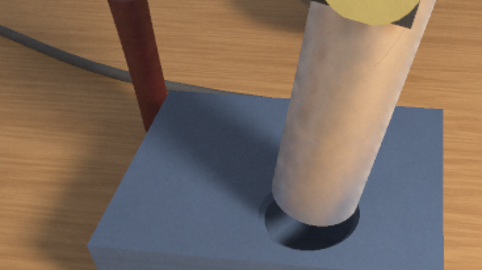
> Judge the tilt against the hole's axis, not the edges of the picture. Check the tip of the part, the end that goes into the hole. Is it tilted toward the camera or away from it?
Away from it

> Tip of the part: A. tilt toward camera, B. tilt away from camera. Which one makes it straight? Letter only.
A

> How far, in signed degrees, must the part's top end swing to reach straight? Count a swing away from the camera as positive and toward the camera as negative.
+4°

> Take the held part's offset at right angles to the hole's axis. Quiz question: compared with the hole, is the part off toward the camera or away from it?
Away from it

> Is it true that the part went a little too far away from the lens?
Yes

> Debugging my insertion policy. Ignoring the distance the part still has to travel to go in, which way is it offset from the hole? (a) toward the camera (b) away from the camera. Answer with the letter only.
b

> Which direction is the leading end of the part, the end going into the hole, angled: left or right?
left

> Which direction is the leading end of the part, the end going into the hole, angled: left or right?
left

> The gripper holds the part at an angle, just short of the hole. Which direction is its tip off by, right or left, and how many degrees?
Left, 13 degrees

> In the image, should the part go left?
Yes
